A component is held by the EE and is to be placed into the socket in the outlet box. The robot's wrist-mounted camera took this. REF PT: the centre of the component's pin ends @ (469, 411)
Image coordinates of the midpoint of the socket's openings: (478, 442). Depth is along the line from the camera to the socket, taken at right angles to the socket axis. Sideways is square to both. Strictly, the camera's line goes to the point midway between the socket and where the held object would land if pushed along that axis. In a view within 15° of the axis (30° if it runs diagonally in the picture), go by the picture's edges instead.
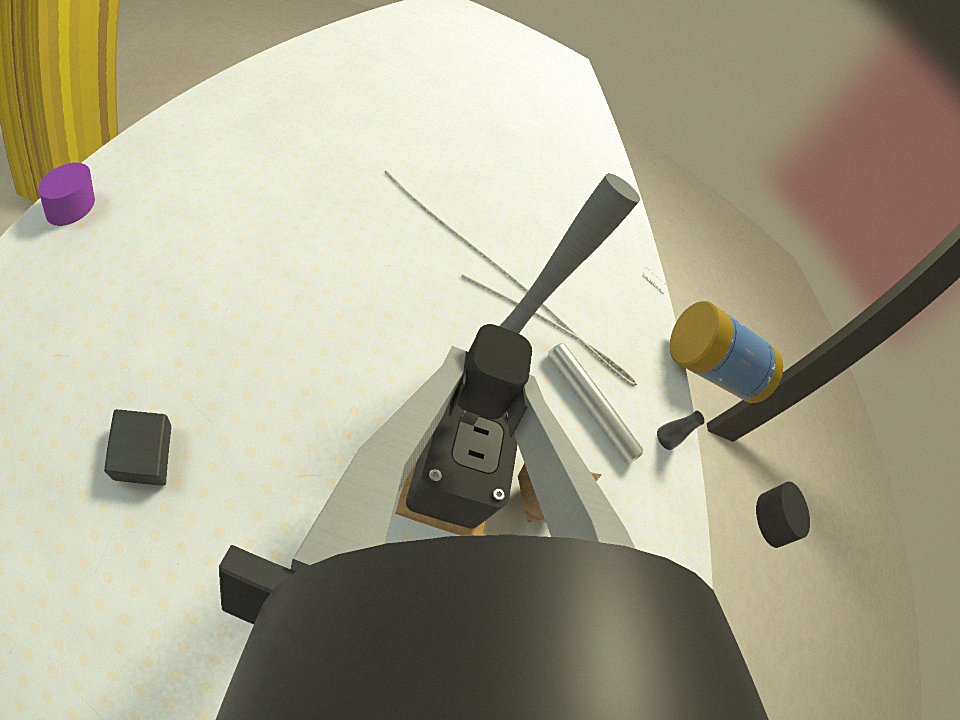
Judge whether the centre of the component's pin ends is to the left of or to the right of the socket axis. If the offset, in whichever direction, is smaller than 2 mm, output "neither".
Left

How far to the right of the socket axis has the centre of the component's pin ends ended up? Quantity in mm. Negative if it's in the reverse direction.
-12

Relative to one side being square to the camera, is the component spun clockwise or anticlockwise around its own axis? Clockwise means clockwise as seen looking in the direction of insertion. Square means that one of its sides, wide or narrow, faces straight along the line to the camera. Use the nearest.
Anticlockwise

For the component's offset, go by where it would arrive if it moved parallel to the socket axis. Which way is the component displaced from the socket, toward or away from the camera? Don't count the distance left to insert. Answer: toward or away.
away

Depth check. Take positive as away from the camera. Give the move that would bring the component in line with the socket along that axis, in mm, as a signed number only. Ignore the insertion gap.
-4

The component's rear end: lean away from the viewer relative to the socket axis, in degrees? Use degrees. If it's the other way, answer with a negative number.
+2

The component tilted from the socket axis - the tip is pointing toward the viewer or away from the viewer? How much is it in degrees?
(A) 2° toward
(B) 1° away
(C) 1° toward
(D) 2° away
A

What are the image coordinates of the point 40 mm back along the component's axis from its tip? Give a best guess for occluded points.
(501, 356)

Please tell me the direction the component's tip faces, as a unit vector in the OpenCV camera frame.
[-0.32, 0.62, 0.72]

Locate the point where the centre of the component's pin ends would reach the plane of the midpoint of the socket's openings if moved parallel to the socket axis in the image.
(462, 422)

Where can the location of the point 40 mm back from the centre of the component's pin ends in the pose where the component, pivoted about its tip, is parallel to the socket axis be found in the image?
(502, 360)

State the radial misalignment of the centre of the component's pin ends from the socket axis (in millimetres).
12 mm

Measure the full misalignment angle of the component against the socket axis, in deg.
3°
